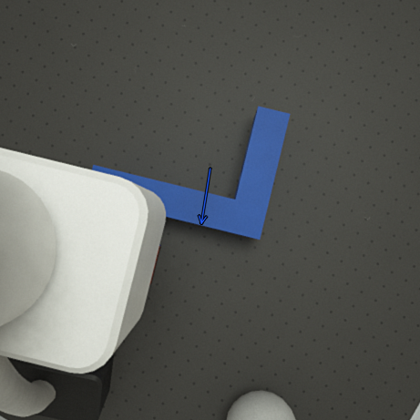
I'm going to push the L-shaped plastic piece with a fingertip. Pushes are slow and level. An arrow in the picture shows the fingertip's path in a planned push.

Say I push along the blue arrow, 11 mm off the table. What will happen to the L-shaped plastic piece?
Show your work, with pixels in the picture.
The push goes from [210, 168] to [201, 223].
In the picture, it goes mostly down.
The center of mass is at [207, 188].
The push's line passes through the center of mass.
Pushing down, through the center of mass, slides it with almost no turn.
Answer: It slides along with almost no turn.
